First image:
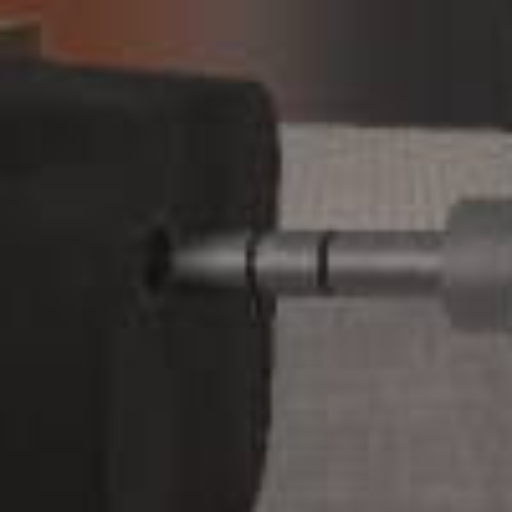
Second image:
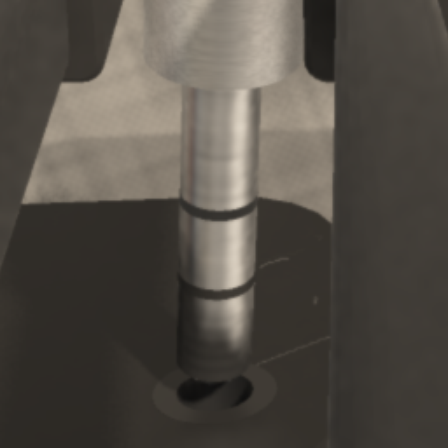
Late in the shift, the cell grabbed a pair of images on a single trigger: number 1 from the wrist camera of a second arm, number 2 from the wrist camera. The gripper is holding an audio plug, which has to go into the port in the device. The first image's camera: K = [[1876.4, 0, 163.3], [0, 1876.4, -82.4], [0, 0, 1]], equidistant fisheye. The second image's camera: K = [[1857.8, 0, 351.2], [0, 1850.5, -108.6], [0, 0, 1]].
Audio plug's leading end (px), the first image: (178, 261)
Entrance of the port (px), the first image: (157, 259)
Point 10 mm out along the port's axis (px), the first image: (251, 271)
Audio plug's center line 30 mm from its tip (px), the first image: (463, 265)
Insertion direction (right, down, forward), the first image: [-0.92, -0.05, 0.39]
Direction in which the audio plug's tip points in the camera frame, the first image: [-0.88, 0.07, 0.48]
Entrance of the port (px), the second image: (214, 391)
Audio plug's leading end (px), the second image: (213, 368)
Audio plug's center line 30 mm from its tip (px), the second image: (222, 53)
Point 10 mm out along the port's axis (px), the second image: (208, 285)
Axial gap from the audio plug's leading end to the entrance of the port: 2.3 mm
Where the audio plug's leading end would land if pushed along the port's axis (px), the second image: (215, 392)
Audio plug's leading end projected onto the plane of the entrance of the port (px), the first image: (157, 258)
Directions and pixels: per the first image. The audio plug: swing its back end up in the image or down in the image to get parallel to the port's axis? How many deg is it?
Down, 5°
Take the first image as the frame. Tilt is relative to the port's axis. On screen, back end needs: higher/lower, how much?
Lower, 5°
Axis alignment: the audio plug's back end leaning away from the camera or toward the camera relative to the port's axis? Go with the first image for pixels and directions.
Toward
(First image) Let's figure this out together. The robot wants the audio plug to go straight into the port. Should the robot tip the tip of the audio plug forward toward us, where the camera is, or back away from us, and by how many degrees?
Forward toward us, 7 degrees.
